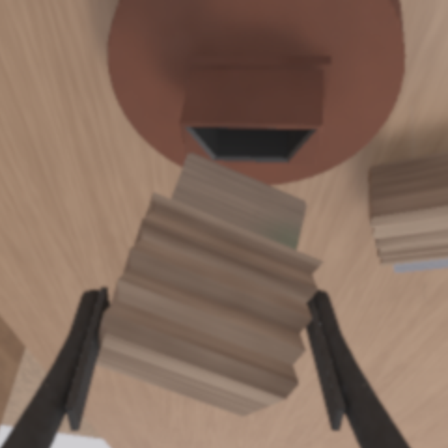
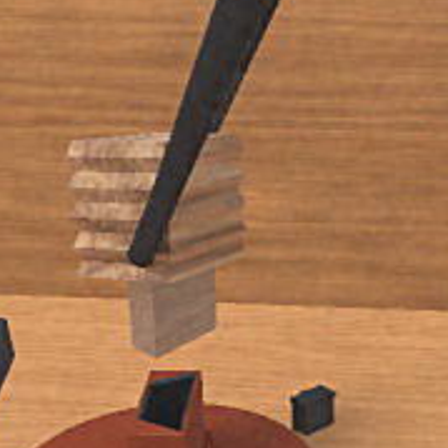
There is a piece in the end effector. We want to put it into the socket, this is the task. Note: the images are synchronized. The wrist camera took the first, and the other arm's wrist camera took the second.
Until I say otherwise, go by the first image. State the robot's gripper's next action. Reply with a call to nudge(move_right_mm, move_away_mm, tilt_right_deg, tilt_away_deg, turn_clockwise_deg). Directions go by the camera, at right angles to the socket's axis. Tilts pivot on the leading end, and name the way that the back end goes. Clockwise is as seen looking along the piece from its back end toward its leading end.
nudge(0.6, 2.5, 8, -2, -22)
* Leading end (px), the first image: (242,188)
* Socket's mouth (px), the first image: (249,145)
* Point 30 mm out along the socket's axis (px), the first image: (240,222)
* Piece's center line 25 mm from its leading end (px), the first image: (220,259)
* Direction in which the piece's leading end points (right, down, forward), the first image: [0.27, -0.87, 0.42]
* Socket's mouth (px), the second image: (166,399)
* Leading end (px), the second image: (170,341)
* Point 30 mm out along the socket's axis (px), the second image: (159,309)
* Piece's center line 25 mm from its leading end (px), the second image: (166,259)
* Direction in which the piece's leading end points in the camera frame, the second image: [0.01, 0.96, 0.27]
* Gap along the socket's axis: 19.6 mm
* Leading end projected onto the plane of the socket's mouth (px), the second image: (175,399)
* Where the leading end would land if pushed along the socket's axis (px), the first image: (248,139)
